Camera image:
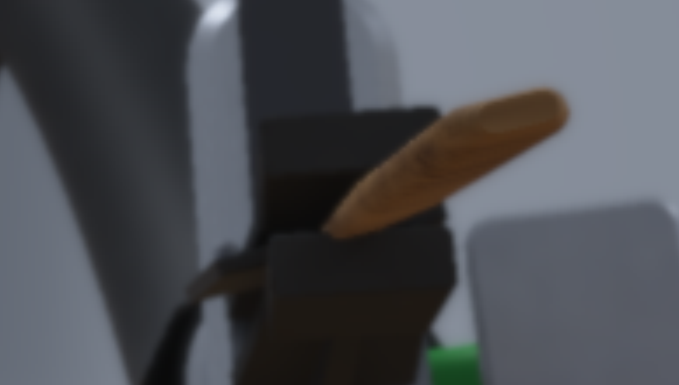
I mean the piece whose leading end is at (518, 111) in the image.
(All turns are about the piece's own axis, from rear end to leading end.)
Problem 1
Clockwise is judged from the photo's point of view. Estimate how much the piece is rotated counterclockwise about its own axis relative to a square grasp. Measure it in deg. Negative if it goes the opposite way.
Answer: 12
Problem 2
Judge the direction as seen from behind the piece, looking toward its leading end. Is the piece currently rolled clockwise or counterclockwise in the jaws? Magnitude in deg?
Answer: 12° clockwise
